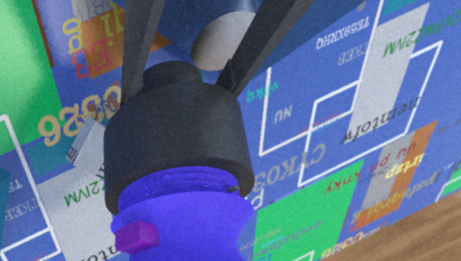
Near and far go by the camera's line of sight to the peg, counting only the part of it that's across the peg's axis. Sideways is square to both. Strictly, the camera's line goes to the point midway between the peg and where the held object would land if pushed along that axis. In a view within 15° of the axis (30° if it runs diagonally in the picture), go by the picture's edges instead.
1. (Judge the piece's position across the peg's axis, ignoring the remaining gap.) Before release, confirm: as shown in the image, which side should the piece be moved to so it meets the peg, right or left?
Right
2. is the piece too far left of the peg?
yes
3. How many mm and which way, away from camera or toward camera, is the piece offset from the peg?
5.8 mm away from the camera.
